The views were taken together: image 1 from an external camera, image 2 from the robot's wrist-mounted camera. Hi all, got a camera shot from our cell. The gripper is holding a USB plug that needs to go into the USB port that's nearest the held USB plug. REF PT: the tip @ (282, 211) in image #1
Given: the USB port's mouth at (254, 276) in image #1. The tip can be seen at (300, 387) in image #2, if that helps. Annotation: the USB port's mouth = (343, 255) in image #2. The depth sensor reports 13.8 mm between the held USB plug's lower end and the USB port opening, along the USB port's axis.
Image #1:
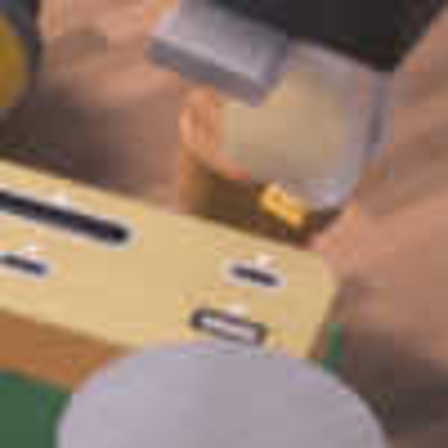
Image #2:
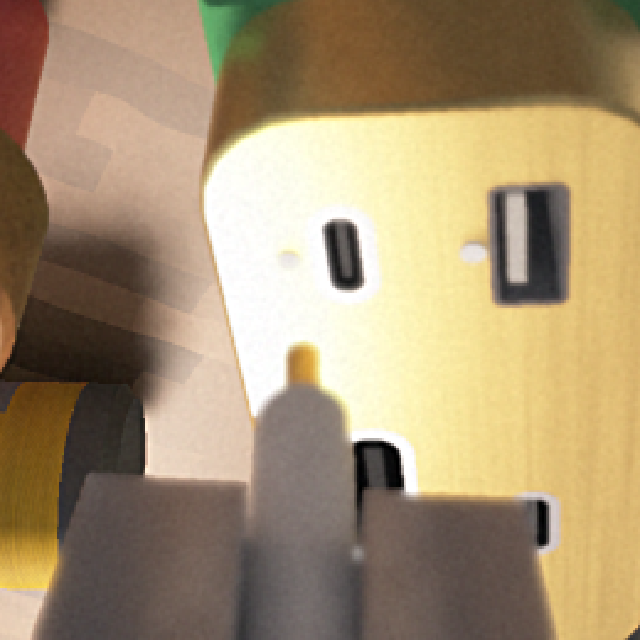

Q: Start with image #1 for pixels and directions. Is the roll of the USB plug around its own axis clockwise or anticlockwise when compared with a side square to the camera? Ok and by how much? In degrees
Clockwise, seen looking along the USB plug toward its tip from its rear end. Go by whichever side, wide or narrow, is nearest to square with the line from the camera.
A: Can't tell exactly from this view: probably between 35.0 degrees clockwise and 1.0 degrees clockwise. A closer look or another angle would help.

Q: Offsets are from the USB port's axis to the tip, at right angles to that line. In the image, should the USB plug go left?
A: Yes

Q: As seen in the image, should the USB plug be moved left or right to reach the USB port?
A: Left

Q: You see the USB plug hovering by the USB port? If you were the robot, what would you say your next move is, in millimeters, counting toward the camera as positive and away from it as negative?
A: +1.7 mm

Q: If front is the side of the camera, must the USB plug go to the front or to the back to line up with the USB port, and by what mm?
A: To the front, 1.7 mm.

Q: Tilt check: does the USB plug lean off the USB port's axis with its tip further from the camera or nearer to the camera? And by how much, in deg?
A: 7.0 degrees further

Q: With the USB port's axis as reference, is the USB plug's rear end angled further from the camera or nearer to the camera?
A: nearer

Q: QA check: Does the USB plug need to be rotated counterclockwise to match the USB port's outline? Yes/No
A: Yes

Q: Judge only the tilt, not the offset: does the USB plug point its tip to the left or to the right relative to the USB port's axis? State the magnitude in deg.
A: 11.4 degrees left

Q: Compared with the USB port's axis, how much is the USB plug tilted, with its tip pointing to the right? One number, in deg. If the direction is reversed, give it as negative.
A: -11.4
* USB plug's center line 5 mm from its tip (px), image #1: (291, 192)
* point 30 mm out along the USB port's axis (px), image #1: (275, 141)
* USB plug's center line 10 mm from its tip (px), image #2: (300, 504)
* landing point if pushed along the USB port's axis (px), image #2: (310, 233)
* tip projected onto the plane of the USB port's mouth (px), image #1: (273, 272)
